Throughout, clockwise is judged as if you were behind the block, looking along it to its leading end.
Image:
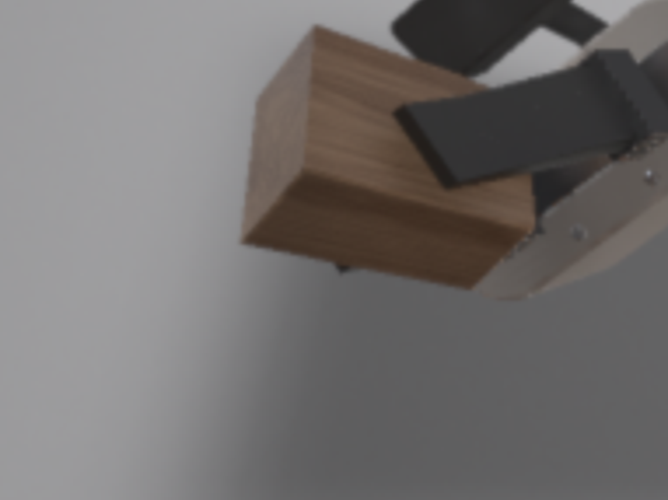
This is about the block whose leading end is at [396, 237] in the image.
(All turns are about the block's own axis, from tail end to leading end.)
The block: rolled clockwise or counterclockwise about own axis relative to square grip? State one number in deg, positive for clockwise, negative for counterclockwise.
+8.1
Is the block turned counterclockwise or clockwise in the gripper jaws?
clockwise
